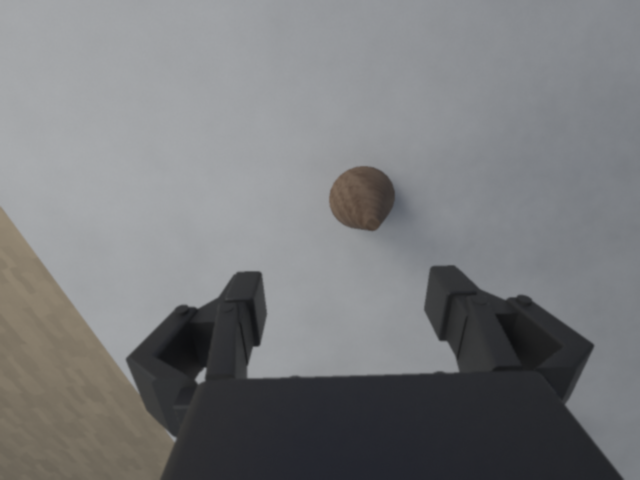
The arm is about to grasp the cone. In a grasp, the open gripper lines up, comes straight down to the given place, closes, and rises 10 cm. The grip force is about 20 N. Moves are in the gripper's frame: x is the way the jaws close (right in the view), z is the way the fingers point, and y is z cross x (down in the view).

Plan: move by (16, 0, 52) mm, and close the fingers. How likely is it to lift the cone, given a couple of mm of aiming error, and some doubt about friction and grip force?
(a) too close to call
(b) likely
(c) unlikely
a

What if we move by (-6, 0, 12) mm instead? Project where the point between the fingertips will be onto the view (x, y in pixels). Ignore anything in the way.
(329, 276)

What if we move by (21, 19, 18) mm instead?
(384, 300)

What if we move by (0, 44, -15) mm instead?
(346, 393)

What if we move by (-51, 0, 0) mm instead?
(227, 295)

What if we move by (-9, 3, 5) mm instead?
(324, 291)

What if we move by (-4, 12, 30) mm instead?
(332, 277)

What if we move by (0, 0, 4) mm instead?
(344, 286)

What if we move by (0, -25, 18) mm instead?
(342, 222)
